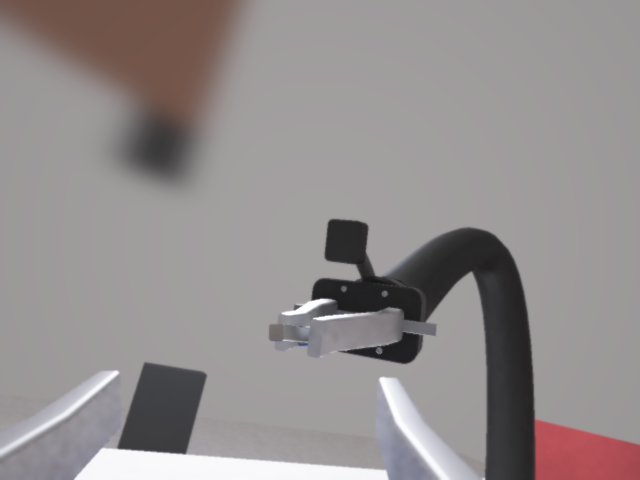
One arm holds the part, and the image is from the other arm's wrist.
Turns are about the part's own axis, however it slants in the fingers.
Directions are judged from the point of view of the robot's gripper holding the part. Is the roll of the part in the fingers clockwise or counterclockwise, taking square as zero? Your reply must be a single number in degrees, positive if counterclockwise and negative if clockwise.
-10
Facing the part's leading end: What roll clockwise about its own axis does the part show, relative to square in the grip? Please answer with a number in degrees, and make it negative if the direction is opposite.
-10
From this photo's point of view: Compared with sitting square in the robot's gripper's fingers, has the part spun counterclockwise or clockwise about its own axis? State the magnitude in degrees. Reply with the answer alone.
10° counterclockwise
